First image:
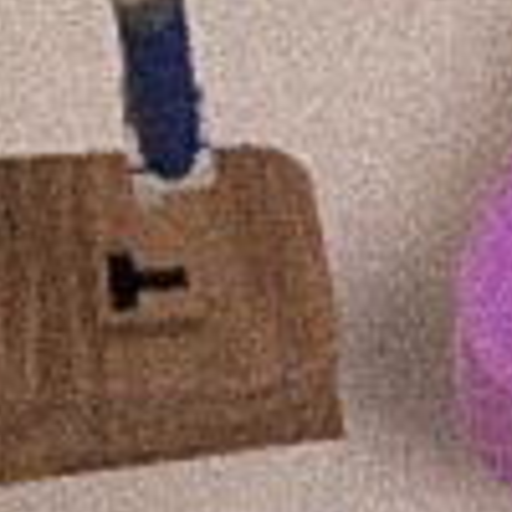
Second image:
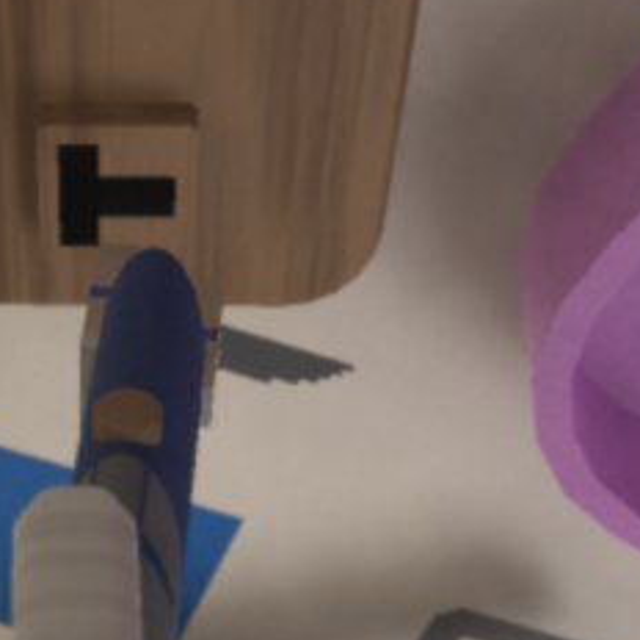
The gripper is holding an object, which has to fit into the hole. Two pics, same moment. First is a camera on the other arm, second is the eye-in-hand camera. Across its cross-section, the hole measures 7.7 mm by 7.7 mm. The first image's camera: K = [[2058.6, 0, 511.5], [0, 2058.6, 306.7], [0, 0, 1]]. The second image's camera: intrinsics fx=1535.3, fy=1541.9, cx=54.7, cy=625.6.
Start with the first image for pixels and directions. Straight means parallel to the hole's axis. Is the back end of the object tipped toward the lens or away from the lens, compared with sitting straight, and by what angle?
Away from the lens, 2°

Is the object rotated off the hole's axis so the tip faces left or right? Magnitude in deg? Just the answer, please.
Right, 5°

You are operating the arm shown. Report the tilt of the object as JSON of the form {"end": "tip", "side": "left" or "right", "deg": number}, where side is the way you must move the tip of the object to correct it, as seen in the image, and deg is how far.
{"end": "tip", "side": "left", "deg": 5}

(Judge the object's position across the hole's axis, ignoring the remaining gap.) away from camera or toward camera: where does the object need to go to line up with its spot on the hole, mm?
toward camera, 1.2 mm
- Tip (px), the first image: (174, 181)
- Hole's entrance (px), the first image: (148, 280)
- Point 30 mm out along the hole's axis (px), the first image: (141, 42)
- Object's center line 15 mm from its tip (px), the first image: (156, 56)
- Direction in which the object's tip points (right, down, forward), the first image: [-0.01, 0.69, 0.72]
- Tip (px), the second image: (161, 296)
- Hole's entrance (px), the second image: (116, 196)
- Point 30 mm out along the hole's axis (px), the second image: (110, 521)
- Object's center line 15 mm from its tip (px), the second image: (137, 461)
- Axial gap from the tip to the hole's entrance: 0.0121 m
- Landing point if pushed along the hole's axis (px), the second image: (160, 182)
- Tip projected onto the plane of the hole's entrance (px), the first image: (176, 270)

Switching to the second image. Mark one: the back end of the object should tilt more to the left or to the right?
right

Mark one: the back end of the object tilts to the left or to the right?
left
